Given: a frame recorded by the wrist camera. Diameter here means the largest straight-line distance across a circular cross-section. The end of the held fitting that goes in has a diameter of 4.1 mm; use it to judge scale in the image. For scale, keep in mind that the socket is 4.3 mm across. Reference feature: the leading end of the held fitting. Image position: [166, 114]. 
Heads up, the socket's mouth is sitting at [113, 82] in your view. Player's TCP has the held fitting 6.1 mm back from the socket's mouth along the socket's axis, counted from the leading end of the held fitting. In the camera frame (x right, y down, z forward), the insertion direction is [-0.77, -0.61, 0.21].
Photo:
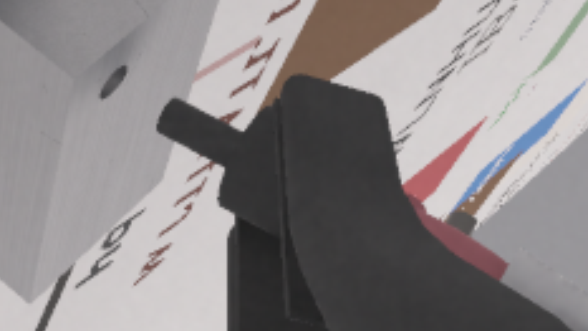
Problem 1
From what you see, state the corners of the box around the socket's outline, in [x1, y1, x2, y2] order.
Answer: [99, 65, 127, 99]

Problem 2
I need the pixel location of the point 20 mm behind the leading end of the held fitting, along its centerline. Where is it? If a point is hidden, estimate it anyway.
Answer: [339, 205]

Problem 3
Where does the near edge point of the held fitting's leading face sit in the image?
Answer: [161, 110]

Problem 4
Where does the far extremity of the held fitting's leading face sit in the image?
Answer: [171, 118]

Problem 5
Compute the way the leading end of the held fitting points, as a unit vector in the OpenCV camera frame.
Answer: [-0.85, -0.45, 0.26]

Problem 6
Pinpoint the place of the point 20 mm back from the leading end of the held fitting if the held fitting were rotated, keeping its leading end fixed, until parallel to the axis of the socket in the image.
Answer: [320, 236]

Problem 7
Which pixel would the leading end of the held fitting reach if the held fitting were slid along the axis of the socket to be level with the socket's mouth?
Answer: [121, 79]

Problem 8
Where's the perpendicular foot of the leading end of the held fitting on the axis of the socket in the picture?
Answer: [159, 118]

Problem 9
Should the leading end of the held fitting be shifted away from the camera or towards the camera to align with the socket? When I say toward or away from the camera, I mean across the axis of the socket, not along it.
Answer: towards

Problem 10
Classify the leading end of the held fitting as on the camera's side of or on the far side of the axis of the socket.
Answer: far side

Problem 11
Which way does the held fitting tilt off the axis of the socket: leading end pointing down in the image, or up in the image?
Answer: down
